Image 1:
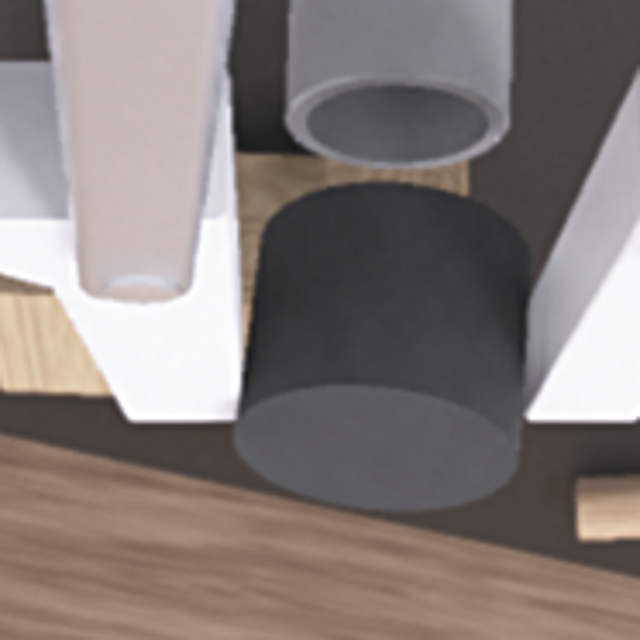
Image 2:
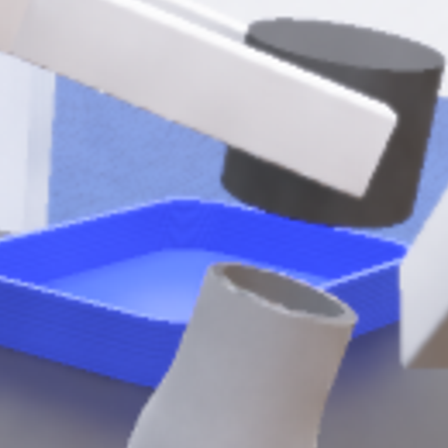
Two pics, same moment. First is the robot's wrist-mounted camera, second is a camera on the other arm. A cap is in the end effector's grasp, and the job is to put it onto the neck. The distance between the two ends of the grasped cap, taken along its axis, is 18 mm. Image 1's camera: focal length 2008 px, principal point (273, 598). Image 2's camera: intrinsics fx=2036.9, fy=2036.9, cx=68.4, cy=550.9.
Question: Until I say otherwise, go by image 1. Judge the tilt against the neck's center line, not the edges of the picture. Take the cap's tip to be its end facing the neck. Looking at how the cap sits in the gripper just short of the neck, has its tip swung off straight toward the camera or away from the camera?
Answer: Its tip has swung 10° away from the camera.
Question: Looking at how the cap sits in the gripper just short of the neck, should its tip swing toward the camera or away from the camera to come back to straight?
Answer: Its tip should swing 10° toward the camera.
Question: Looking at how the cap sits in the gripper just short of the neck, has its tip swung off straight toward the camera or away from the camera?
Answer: Its tip has swung 10° away from the camera.
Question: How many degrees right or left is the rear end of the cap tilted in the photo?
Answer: 4° left.
